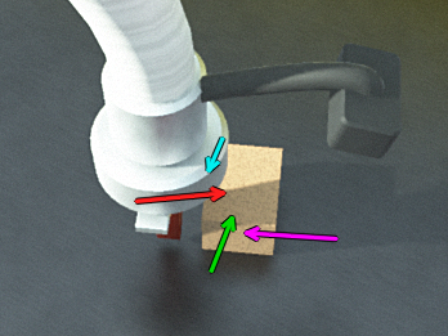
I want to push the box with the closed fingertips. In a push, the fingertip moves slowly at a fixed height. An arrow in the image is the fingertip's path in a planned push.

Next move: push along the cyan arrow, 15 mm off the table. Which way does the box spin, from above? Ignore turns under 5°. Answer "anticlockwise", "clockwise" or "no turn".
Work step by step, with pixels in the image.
The push goes from (222, 138) to (209, 170).
In the image, it goes mostly down.
The center of mass is at (242, 198).
The push's line passes left of the center of mass.
Pushing down, left of the center of mass, turns it counterclockwise.
Answer: anticlockwise
